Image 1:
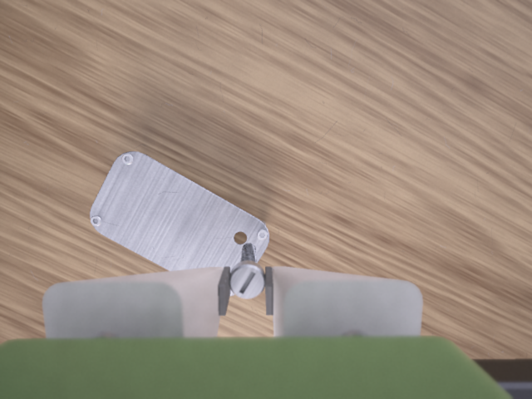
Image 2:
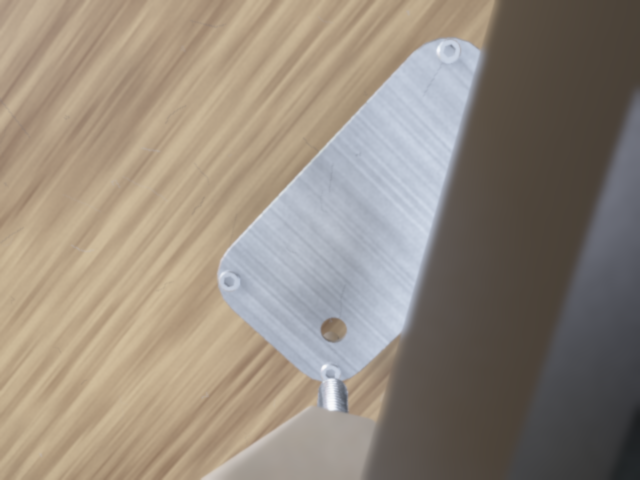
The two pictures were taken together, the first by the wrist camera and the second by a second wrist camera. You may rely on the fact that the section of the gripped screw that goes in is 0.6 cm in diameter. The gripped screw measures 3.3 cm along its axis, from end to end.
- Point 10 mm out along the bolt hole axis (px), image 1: (239, 243)
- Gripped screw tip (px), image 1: (249, 249)
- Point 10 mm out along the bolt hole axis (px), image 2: (334, 346)
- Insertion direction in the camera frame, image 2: [0.02, -0.17, 0.98]

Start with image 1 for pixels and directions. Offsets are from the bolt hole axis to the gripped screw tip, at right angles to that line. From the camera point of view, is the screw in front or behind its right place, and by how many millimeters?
In front, 2 mm
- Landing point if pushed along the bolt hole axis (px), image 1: (250, 236)
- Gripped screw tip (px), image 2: (333, 390)
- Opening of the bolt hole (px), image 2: (333, 330)
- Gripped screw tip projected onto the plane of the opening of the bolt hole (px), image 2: (332, 349)
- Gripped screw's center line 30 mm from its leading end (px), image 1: (247, 278)
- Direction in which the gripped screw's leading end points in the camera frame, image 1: [-0.03, -0.17, 0.99]
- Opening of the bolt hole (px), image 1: (240, 238)
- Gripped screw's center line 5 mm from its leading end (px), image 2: (332, 404)
